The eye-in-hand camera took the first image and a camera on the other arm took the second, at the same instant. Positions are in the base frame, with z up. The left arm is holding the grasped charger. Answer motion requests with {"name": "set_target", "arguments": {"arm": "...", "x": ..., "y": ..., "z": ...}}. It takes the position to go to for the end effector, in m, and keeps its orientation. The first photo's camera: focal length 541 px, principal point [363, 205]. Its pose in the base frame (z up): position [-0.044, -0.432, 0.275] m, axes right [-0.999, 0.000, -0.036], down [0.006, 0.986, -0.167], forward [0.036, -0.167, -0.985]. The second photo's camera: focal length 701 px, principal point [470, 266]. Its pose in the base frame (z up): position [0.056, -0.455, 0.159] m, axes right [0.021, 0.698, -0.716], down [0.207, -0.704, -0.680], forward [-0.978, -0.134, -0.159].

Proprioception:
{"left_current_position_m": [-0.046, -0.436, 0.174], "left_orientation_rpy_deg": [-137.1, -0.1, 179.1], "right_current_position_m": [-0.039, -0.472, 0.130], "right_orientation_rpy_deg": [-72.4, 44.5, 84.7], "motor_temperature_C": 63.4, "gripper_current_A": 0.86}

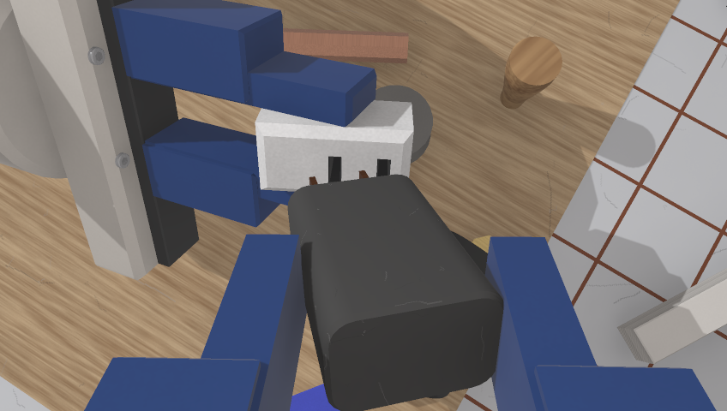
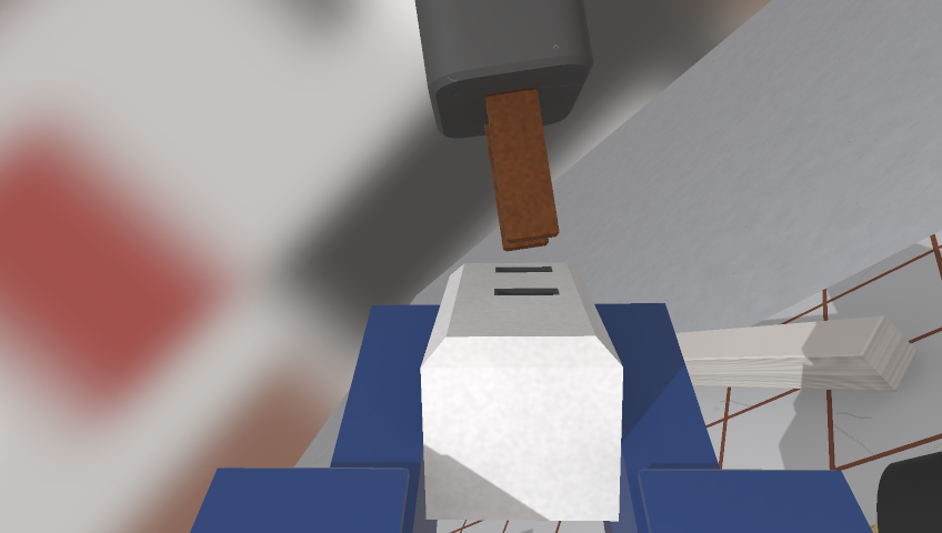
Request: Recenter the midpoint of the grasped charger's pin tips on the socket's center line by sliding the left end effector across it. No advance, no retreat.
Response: {"name": "set_target", "arguments": {"arm": "left", "x": -0.051, "y": -0.436, "z": 0.174}}
